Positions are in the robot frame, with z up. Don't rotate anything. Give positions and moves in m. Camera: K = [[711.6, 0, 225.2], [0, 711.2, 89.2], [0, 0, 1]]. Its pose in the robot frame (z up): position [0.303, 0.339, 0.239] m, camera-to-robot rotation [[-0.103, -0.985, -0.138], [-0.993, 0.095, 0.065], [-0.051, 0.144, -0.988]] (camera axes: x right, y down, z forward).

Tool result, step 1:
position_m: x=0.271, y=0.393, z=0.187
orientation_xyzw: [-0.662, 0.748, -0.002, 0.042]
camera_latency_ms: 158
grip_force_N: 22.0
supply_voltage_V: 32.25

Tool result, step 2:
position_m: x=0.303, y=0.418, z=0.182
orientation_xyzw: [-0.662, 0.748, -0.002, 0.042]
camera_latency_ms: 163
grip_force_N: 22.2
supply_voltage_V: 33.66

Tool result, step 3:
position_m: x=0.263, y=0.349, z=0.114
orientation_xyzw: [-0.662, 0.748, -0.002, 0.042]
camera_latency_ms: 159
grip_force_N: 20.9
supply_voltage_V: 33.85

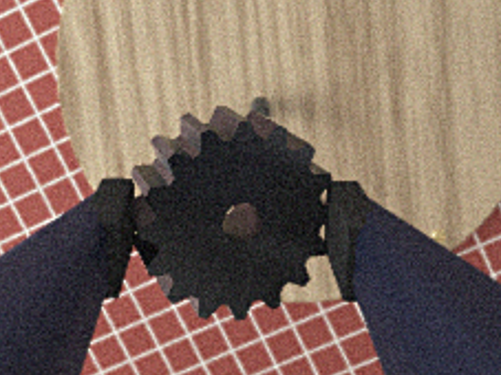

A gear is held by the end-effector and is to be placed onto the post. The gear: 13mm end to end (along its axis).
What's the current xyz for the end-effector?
x=0.263, y=0.349, z=0.114
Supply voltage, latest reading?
33.85 V
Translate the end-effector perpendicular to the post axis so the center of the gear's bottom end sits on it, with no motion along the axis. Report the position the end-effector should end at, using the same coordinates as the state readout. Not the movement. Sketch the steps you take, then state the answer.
Now at x=0.263, y=0.349, z=0.114
Move by x=-0.001, y=-0.007, z=0.000
x: 0.263 - 0.001 = 0.262
y: 0.349 - 0.007 = 0.342
z: 0.114 + 0.000 = 0.114
=> x=0.262, y=0.342, z=0.114
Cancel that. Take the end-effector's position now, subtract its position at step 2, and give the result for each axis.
x=-0.040, y=-0.069, z=-0.068
